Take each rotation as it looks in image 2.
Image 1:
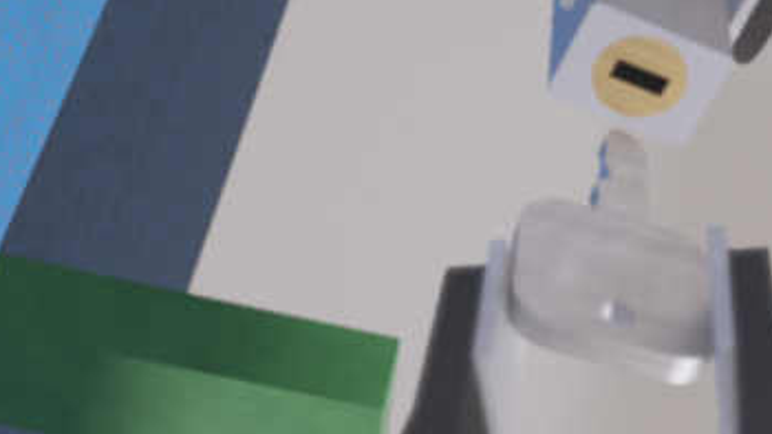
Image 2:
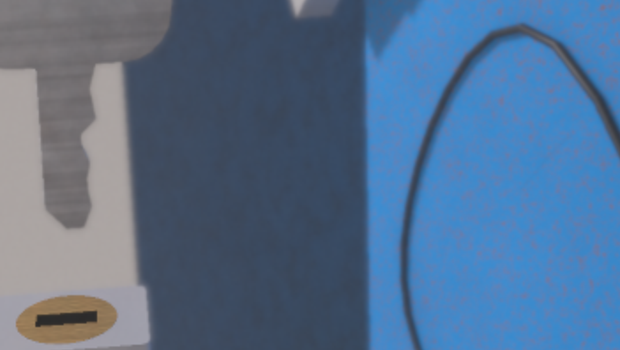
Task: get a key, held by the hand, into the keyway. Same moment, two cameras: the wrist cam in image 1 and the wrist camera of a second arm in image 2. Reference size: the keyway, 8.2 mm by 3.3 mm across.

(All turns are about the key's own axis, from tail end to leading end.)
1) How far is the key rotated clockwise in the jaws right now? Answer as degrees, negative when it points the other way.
24

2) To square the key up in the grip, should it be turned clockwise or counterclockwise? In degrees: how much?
counterclockwise, 24°
